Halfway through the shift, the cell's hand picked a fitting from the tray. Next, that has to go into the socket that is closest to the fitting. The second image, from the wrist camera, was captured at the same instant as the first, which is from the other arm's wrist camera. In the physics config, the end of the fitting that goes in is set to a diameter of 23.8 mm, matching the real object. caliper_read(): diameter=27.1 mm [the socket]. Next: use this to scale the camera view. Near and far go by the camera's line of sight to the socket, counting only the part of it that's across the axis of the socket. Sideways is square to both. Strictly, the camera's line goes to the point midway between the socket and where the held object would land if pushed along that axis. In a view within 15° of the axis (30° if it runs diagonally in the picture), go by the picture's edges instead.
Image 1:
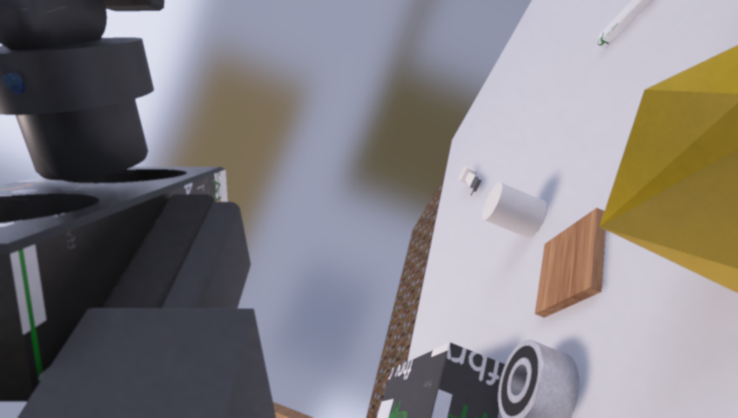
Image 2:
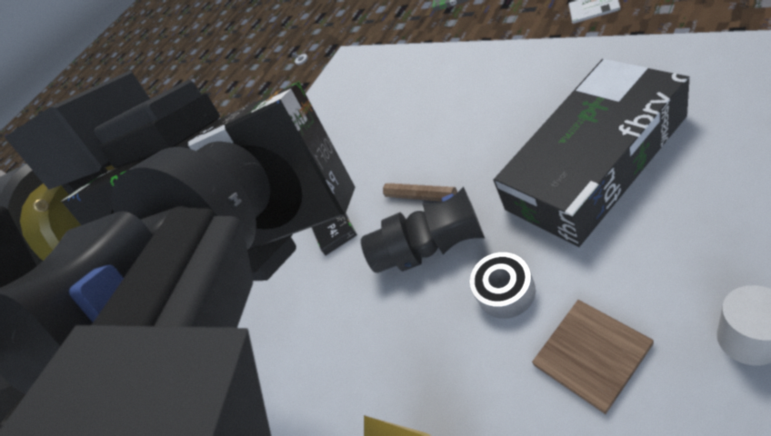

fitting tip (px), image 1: (95, 163)
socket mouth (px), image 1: (127, 175)
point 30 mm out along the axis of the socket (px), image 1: (114, 46)
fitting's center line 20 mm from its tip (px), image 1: (69, 76)
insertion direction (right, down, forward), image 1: [0.00, 0.98, 0.20]
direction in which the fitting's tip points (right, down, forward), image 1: [0.04, 0.91, 0.42]
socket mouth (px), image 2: (256, 189)
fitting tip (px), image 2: (234, 178)
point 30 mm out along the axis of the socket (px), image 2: (214, 244)
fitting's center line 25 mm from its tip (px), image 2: (174, 225)
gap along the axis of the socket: 3 mm
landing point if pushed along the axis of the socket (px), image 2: (238, 174)
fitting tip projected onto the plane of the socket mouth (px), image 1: (97, 176)

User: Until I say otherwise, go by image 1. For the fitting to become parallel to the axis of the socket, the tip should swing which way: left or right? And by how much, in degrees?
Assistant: 8° left

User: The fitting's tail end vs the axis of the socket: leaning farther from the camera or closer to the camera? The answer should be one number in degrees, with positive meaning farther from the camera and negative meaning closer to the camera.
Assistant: -10

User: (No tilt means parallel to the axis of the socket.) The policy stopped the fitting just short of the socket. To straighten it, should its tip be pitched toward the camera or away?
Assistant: Its tip should be pitched toward the camera.
